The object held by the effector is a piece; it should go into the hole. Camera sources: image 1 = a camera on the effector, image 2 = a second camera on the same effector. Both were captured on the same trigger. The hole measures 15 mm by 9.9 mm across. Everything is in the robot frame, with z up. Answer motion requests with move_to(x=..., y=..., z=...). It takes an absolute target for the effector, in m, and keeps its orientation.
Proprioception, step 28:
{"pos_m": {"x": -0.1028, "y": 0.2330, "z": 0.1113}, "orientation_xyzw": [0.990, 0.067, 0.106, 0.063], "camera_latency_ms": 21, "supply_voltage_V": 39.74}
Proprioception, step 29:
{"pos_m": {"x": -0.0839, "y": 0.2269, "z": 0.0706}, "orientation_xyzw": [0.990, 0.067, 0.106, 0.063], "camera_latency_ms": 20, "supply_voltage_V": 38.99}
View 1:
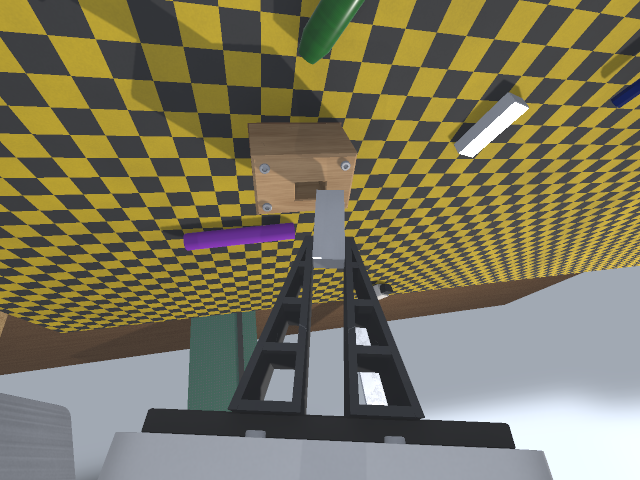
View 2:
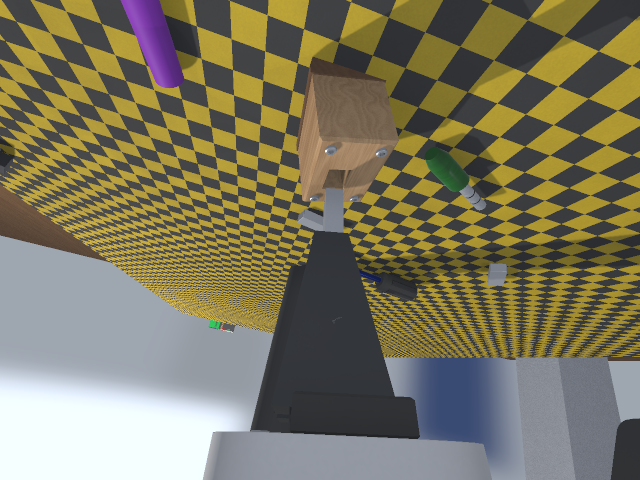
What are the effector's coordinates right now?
{"x": -0.0839, "y": 0.2269, "z": 0.0706}

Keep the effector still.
move_to(x=-0.0839, y=0.2269, z=0.0706)

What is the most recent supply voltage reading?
38.99 V
